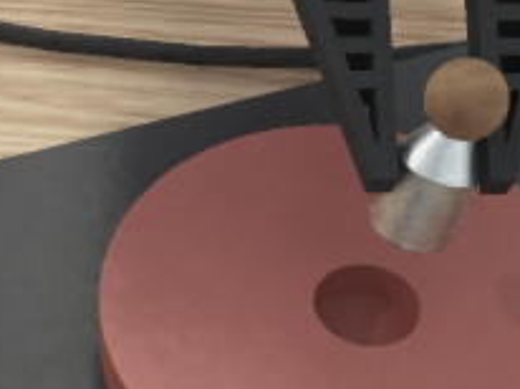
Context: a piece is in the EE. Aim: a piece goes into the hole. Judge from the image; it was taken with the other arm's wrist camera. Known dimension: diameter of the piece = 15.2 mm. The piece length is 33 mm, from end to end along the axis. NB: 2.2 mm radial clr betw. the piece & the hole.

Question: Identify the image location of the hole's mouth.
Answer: (367, 304)
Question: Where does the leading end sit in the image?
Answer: (409, 228)
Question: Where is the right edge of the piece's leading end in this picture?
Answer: (447, 242)
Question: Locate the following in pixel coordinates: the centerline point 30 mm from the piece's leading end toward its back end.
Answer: (473, 82)
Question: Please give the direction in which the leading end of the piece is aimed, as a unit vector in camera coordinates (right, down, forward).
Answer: [-0.24, 0.79, 0.57]
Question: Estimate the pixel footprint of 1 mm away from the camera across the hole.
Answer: 4.1
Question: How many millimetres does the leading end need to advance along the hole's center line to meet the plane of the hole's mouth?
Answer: 16.5 mm
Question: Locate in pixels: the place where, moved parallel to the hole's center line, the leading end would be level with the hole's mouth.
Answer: (395, 290)
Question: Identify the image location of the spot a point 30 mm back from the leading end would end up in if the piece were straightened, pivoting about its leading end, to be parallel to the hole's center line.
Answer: (438, 98)
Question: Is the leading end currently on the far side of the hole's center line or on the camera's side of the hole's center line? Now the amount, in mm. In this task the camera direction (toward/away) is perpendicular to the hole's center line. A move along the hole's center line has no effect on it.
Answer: Far side, 4.9 mm
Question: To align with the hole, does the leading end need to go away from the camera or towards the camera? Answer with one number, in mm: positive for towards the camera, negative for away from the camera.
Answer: 4.9
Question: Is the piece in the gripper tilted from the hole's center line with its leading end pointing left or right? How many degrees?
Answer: Left, 10°
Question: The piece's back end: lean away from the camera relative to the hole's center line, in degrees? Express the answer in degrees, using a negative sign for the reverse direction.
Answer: 14
